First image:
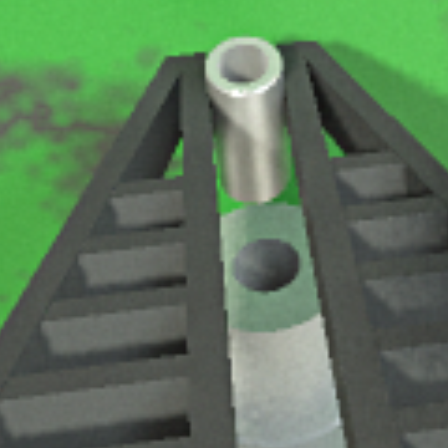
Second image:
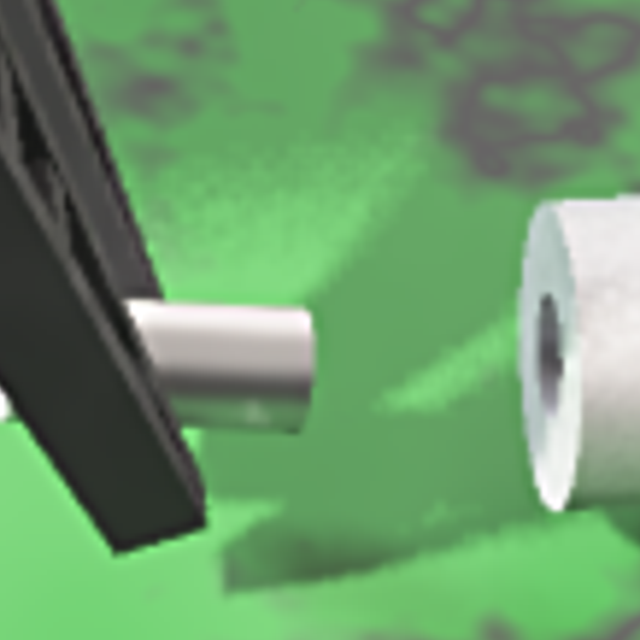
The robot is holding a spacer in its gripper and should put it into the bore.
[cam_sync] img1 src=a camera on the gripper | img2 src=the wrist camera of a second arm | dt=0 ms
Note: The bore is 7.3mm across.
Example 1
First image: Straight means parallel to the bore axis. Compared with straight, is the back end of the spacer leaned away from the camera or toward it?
Toward the camera

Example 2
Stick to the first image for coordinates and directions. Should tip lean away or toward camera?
toward

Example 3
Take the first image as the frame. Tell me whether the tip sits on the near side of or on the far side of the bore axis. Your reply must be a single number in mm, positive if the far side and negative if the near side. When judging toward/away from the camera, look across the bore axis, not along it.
0
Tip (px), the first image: (254, 174)
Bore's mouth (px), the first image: (266, 264)
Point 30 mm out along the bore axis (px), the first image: (246, 55)
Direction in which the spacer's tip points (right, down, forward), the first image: [0.02, 0.69, 0.72]
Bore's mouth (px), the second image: (549, 357)
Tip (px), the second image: (299, 370)
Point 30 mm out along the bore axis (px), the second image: (25, 387)
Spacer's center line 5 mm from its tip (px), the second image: (213, 367)
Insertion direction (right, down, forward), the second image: [0.99, -0.07, 0.07]
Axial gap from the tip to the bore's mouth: 14 mm
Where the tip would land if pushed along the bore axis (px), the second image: (551, 356)
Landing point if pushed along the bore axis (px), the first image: (263, 268)
